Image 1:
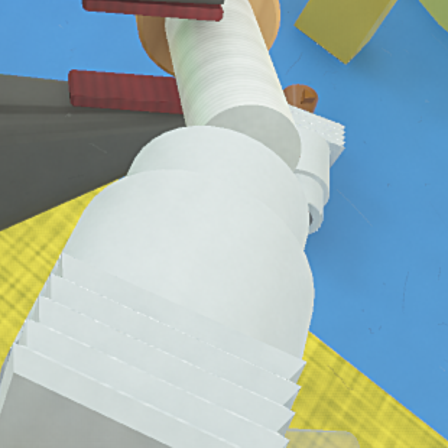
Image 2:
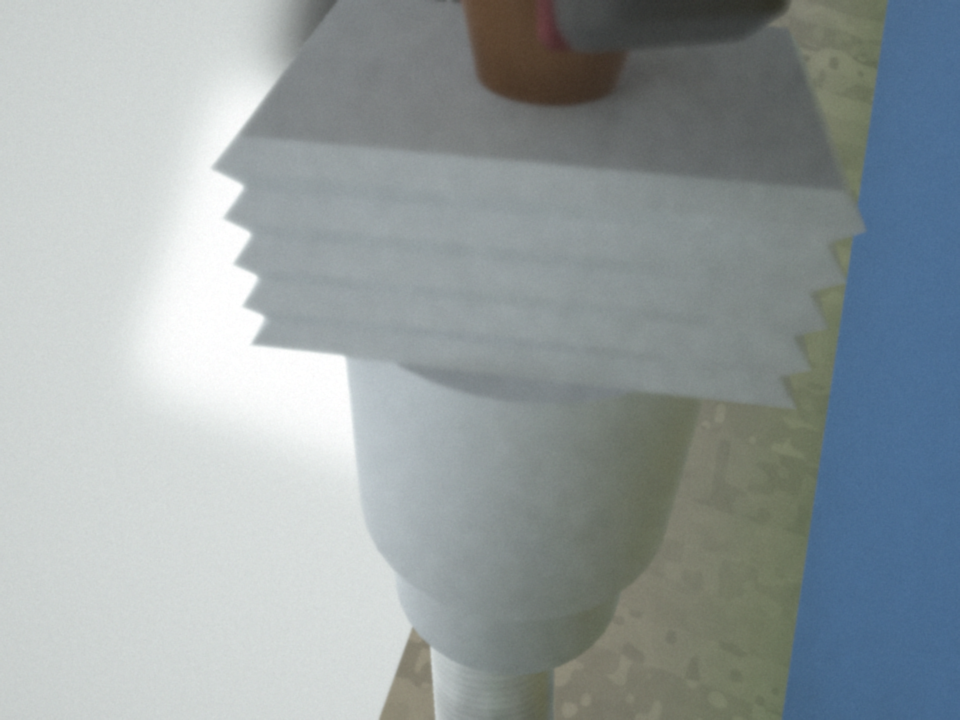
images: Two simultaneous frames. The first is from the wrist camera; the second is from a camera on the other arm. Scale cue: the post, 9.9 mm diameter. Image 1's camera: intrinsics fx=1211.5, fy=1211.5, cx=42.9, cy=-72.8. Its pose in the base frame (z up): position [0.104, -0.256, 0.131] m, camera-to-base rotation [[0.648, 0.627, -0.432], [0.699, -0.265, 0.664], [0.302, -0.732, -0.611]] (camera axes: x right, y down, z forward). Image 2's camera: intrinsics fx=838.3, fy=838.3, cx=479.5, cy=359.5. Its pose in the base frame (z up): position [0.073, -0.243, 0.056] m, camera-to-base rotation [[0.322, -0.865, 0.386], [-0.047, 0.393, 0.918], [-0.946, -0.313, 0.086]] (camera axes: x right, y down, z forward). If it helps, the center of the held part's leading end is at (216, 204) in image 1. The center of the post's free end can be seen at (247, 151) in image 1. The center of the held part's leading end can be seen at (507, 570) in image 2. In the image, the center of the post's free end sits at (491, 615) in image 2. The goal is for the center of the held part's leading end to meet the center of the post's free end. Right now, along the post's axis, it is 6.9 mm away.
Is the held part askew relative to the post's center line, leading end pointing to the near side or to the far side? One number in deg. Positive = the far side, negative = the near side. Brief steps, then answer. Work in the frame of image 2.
If it were straight, the held part would be seen about 53° from end-on
It's seen about 34° from end-on
Its back end leans 53 - 34 = 19° to the near side, so its leading end points to the far side
Final answer: 19
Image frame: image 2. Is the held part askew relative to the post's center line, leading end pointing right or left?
left
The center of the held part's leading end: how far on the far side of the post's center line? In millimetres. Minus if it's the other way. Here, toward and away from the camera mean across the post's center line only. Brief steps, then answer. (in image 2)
Image 2: leading end at (507, 570), post at (491, 615)
Image 1: leading end at (216, 204), post at (247, 151)
Let g be the gap along the axis, d the offset away from image 2's camera, and s the offset to the right in image 2
s ≈ 1.3 mm
In image 2 it looks 3.0 mm out along the axis: 0.77 g + 0.63 d - 0.01 s = 3.0
In image 1 it looks -3.9 mm across the axis (right is positive): 0.91 d - 0.41 s = -3.9
Solving: g = 6.9 mm, d = -3.7 mm
Final answer: -3.7
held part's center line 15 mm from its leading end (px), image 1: (174, 317)
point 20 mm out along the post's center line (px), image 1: (289, 295)
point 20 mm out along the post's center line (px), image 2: (483, 383)
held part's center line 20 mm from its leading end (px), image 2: (524, 364)
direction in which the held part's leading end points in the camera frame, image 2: [-0.02, 0.74, 0.67]
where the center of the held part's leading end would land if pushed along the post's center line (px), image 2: (509, 647)
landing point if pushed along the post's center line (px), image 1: (205, 160)
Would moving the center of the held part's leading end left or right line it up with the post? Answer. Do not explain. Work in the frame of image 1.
right
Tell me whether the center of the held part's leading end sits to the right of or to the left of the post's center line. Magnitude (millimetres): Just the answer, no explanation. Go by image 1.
left, 3.9 mm
